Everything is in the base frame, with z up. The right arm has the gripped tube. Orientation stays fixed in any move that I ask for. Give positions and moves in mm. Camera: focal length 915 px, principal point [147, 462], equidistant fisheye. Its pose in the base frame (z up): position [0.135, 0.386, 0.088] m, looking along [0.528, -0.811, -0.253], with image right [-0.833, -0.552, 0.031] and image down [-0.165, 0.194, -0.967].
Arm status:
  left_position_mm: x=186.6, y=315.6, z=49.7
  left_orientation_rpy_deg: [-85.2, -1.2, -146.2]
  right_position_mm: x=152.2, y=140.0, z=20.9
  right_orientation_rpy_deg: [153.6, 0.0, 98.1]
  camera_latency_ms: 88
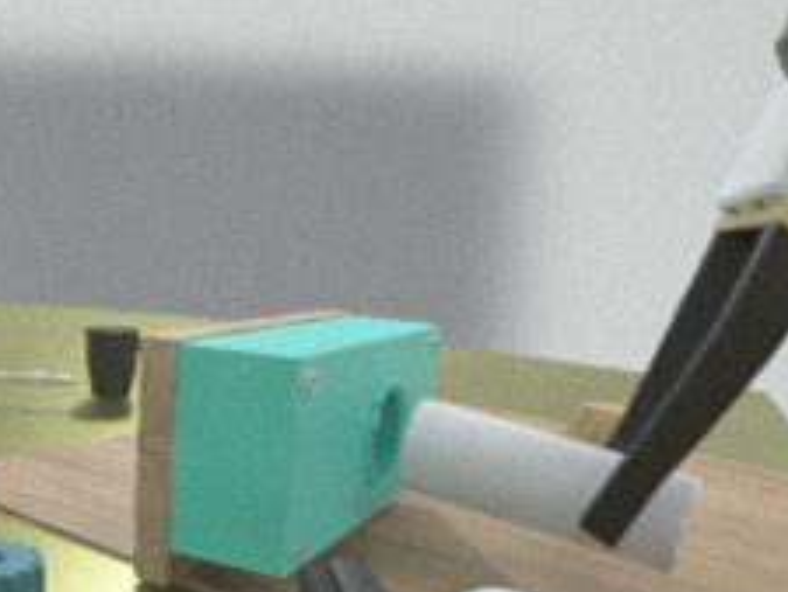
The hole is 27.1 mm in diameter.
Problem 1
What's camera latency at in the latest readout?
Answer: 88 ms
